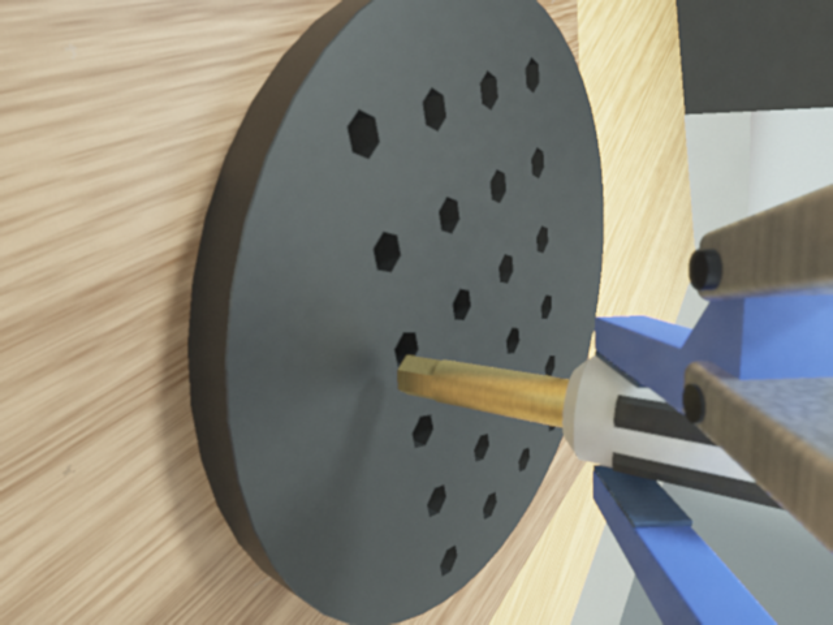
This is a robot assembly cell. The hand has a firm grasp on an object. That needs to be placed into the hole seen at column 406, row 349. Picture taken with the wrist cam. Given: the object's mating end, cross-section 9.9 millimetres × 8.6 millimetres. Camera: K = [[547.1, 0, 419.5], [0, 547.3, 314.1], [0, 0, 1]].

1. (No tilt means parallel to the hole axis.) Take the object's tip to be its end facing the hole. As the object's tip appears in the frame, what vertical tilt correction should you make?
Tip tilted up
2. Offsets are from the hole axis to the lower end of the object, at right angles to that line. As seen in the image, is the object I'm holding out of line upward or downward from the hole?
downward
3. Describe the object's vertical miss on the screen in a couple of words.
Too far down
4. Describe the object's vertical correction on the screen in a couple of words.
Move it up
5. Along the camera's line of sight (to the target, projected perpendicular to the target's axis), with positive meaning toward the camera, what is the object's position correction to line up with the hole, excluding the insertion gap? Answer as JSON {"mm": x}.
{"mm": -7.5}
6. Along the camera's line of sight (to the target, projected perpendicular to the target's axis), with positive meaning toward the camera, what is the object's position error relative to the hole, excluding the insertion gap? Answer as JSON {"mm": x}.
{"mm": 7.5}
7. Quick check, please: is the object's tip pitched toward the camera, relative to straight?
Yes
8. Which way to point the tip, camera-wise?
Away from the camera.
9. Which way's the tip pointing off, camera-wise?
Toward the camera.
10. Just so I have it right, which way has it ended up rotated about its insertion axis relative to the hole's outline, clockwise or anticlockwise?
Clockwise
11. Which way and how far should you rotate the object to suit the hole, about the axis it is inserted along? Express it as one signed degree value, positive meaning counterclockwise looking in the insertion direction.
+18°
